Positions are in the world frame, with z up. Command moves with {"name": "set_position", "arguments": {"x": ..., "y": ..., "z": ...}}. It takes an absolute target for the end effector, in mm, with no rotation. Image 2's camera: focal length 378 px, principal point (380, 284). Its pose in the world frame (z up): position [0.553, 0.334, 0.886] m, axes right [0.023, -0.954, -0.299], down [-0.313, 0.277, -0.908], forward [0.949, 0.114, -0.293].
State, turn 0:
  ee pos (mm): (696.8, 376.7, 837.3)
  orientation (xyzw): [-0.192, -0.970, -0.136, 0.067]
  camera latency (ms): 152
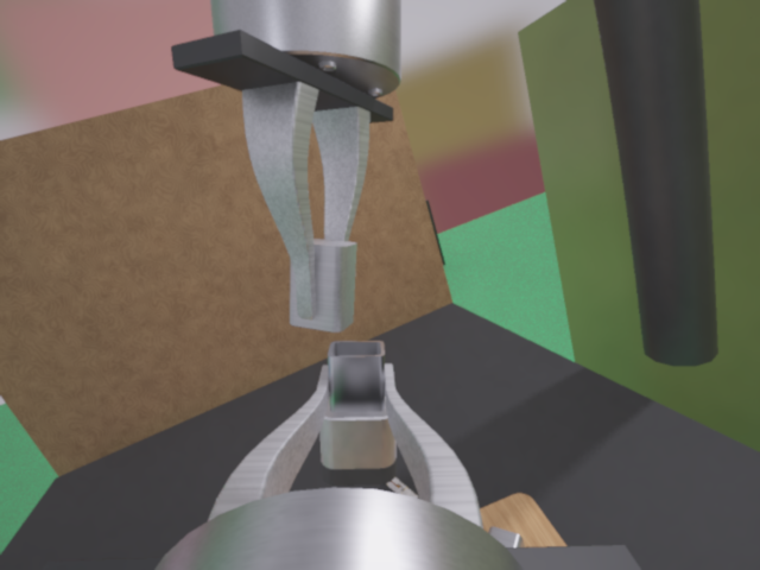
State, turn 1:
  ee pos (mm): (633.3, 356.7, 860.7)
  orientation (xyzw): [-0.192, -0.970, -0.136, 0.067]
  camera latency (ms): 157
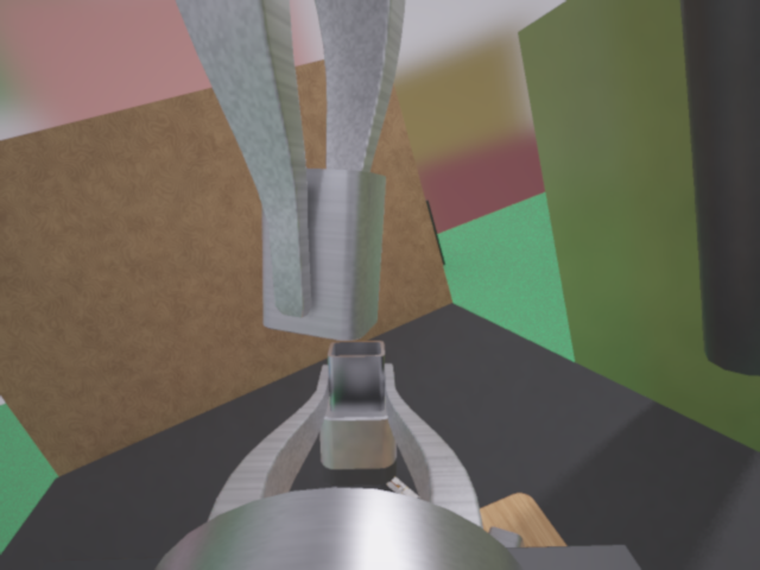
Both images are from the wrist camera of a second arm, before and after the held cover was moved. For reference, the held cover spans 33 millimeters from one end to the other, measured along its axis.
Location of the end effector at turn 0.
(696.8, 376.7, 837.3)
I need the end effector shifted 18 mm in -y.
{"name": "set_position", "arguments": {"x": 633.3, "y": 338.7, "z": 860.7}}
